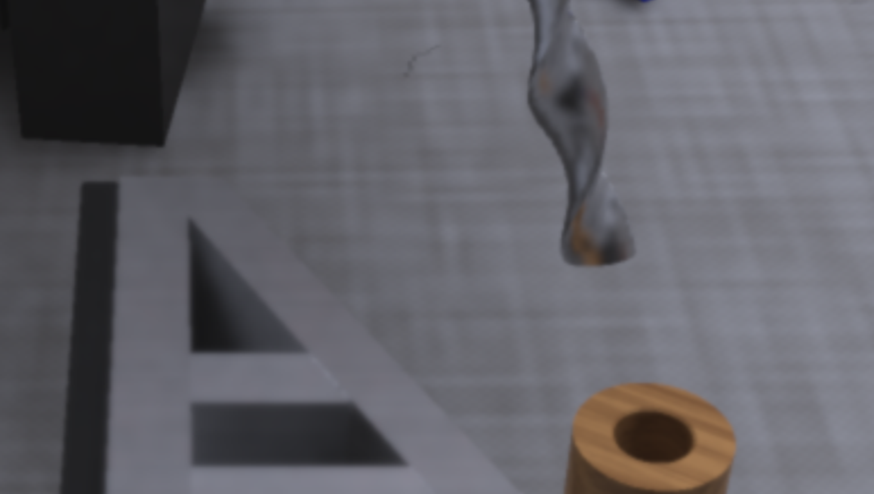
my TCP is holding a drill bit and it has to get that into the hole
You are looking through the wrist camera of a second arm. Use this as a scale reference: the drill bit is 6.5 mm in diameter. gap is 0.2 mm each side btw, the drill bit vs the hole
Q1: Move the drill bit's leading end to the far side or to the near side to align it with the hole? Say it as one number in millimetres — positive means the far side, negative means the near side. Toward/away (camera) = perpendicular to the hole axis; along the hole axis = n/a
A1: -9.5
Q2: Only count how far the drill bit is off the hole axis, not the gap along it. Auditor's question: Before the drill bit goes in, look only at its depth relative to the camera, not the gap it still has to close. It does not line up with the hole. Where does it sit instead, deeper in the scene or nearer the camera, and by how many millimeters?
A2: Deeper in the scene, 9.5 mm
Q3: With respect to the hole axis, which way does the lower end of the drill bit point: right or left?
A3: right
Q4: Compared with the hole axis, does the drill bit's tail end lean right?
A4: no
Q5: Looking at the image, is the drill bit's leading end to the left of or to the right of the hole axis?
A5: left
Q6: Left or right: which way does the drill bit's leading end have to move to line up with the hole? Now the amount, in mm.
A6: right, 7.0 mm
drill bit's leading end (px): (599, 256)
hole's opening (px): (653, 434)
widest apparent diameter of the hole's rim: 81 px
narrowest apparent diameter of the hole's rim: 52 px
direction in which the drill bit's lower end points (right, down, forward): [0.29, 0.74, 0.61]
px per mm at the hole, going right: 11.6
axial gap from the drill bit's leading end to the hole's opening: 11.6 mm
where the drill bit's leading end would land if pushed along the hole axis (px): (585, 355)
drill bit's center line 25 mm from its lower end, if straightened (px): (632, 8)
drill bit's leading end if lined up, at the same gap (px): (671, 333)
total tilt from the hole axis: 15°
